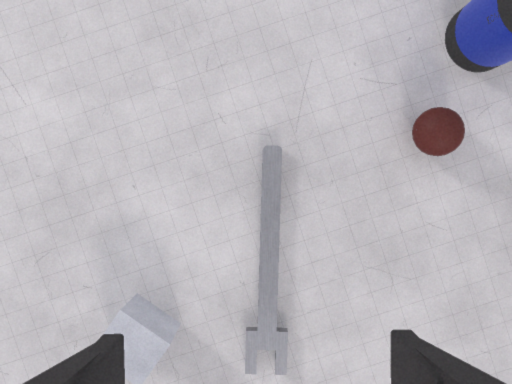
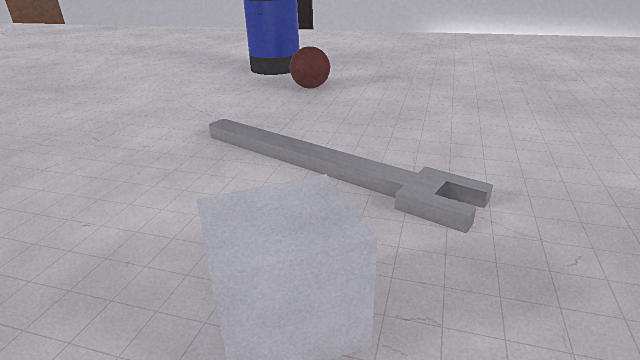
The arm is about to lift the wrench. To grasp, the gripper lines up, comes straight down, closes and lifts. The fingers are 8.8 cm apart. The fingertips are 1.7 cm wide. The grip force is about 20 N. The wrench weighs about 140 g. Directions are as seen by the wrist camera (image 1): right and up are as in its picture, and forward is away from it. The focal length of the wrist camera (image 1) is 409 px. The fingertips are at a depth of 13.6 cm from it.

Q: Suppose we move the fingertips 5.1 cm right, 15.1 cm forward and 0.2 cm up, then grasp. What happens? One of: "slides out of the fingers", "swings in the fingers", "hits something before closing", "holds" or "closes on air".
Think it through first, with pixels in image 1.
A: Open fingertips: [267, 270] and [393, 268]
Their height above the table: 0.1 cm
Way in: a finger hits the wrench at [266, 259].
Answer: hits something before closing
